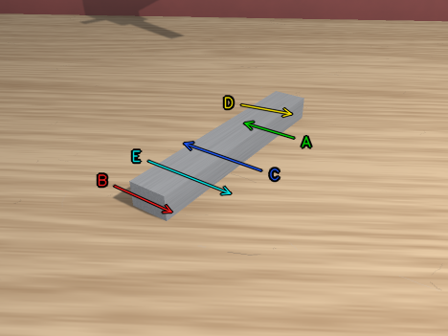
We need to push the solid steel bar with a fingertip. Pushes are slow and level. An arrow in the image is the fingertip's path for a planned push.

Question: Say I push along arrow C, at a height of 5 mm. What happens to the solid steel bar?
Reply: It slides, and turns clockwise by about 35° (seen from above).
